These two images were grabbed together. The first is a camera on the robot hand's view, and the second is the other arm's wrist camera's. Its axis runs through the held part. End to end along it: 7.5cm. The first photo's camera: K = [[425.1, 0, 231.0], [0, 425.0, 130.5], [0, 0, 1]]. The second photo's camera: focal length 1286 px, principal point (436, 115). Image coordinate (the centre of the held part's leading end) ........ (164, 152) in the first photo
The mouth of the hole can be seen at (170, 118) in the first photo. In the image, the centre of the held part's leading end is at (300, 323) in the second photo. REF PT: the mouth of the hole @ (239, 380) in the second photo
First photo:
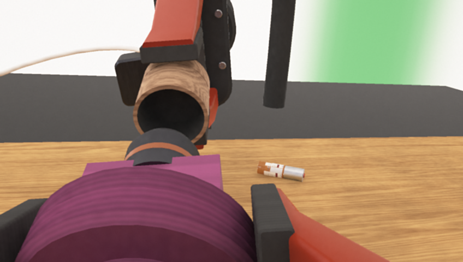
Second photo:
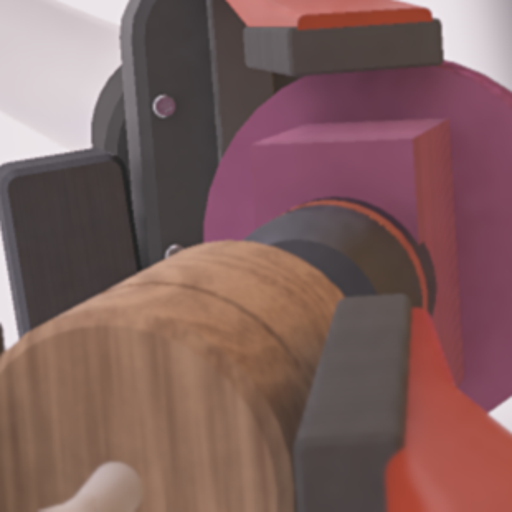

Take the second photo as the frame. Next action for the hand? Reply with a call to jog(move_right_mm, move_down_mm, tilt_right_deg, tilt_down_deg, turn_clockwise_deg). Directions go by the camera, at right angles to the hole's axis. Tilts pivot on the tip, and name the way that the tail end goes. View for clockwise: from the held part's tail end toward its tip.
jog(0.1, 0.1, 0, 0, 0)
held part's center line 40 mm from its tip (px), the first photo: (149, 244)
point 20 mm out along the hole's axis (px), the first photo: (165, 149)
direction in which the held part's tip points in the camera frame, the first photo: [-0.03, -0.57, 0.82]
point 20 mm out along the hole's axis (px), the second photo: (297, 328)
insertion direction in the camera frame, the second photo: [-0.19, 0.10, -0.98]
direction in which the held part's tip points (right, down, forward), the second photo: [-0.19, 0.10, -0.98]
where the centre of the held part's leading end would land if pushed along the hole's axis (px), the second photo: (238, 378)
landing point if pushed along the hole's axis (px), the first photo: (170, 118)
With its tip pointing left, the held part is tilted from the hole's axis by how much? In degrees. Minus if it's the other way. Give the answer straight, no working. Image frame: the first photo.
0
